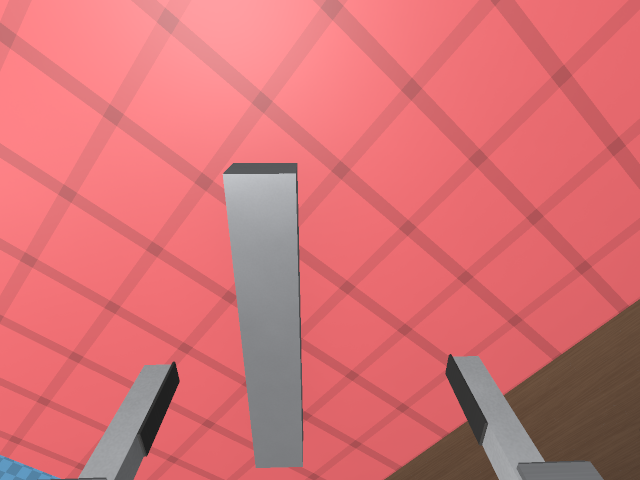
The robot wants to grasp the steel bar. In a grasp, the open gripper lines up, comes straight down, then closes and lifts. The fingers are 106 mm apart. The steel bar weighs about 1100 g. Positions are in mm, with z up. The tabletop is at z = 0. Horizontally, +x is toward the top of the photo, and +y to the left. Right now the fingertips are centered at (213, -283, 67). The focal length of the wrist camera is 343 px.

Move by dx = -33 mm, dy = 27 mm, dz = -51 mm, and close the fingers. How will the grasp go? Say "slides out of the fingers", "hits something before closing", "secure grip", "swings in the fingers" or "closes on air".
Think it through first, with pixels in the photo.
Open fingertips: (170, 348) and (358, 343)
Their height above the table: 16 mm
Way in: clear.
The fingers overlap it by 7 mm from their tips.
Width at the pads: 31 mm
Once gripped, the pads press on it head-on.
Weight: about 1100 g
Center of mass: (273, 338), 2 mm horizontally from the middle of where it's gripped
The pads can hold that.
Answer: secure grip
